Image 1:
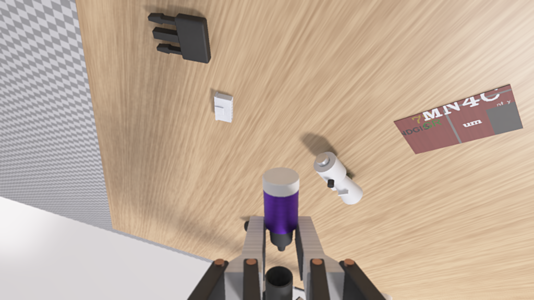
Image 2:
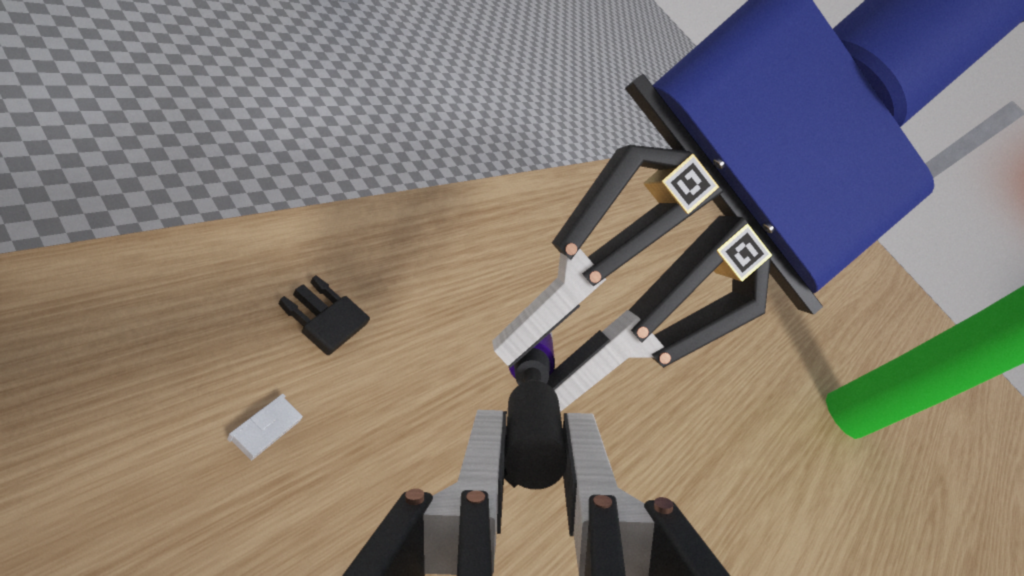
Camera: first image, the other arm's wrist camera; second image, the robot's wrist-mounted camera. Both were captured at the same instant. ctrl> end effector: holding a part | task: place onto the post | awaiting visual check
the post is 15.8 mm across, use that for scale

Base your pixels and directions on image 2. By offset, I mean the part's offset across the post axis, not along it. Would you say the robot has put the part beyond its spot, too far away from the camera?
No
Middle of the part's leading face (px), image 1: [279, 276]
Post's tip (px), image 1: [281, 249]
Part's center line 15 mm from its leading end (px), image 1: [279, 292]
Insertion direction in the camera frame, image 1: [-0.02, -0.91, -0.41]
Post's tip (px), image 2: [532, 384]
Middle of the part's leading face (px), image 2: [533, 403]
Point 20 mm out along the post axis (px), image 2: [532, 407]
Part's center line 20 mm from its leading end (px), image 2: [534, 431]
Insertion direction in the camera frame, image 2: [0.01, -0.27, 0.96]
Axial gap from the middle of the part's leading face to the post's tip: 22.0 mm
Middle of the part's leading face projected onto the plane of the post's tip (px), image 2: [532, 378]
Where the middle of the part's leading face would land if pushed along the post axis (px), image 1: [278, 251]
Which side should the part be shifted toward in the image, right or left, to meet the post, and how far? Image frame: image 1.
Right, 1.8 mm
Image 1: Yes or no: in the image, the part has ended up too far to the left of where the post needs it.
Yes
